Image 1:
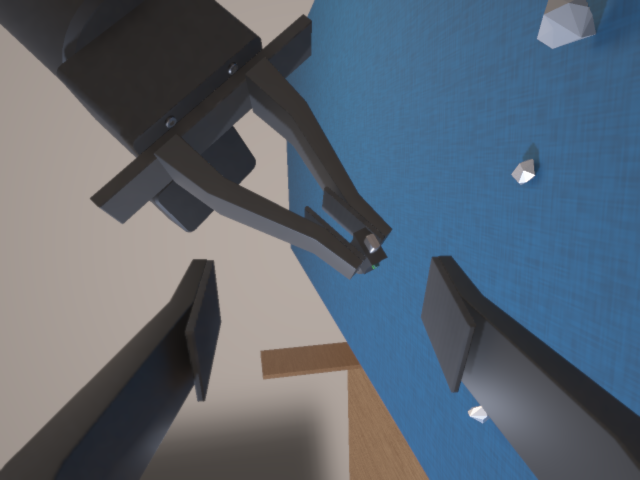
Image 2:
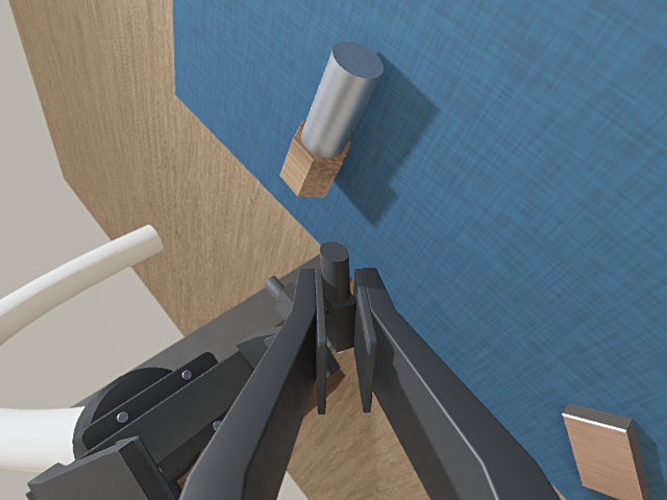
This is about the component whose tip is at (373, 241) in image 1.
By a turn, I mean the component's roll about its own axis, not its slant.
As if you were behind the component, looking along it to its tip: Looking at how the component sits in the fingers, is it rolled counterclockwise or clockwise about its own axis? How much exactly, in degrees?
Counterclockwise, 19 deg
